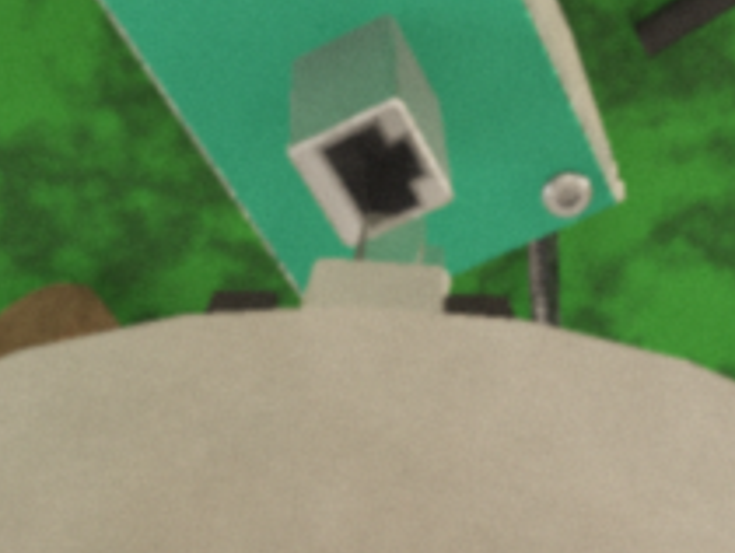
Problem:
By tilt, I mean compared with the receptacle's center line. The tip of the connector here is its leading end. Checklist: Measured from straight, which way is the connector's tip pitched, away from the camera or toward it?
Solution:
The tip is pitched 7.4° away from the camera.
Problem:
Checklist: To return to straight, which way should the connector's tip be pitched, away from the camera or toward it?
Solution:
The tip should be pitched 7.4° toward the camera.
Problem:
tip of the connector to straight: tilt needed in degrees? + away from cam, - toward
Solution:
-7.4°
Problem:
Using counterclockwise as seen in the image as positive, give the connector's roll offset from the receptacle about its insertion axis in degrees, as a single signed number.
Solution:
-28.4
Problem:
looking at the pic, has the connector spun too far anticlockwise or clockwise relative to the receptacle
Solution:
clockwise
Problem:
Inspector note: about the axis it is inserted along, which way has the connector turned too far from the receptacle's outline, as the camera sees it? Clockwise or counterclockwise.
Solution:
clockwise
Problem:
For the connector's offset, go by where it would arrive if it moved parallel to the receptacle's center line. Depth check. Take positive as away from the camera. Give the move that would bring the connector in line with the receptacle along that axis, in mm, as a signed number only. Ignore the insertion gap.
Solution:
-5
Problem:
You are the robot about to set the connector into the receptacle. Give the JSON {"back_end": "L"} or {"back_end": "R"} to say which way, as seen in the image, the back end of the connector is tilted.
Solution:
{"back_end": "L"}
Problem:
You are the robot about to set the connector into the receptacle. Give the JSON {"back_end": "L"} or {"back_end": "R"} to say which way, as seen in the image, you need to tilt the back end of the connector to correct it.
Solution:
{"back_end": "R"}
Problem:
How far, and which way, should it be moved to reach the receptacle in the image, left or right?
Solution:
2 mm left
